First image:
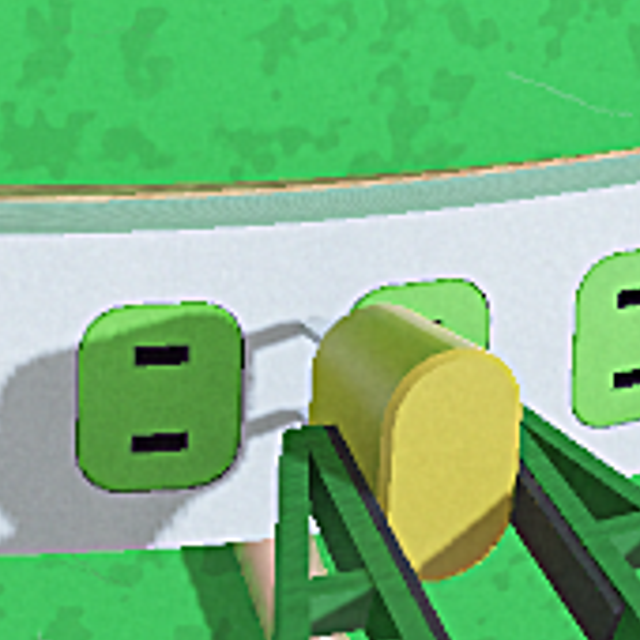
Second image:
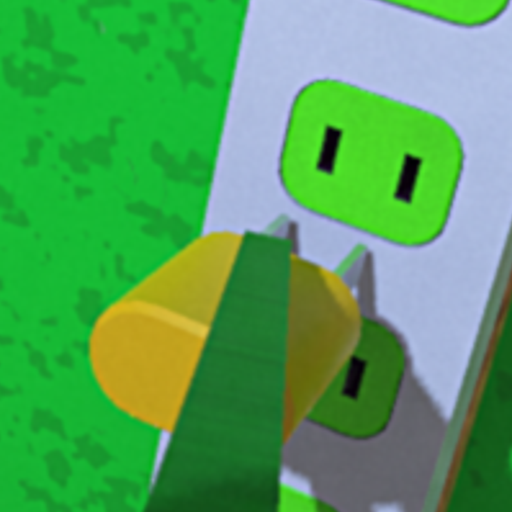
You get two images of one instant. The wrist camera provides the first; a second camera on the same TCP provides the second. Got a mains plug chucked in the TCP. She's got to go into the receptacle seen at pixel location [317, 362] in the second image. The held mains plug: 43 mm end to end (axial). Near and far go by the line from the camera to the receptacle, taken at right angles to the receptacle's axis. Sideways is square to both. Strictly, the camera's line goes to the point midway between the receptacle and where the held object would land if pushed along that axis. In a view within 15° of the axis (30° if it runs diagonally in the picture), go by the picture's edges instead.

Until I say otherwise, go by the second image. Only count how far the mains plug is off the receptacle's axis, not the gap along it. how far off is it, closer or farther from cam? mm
closer, 18 mm
